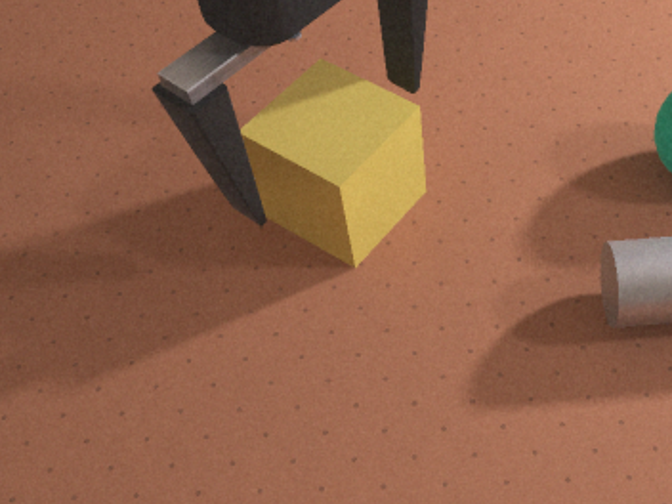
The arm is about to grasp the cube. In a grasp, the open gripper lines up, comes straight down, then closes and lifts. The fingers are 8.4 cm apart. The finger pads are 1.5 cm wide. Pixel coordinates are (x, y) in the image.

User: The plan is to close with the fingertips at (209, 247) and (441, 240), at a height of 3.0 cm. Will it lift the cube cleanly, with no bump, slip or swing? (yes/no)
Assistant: no
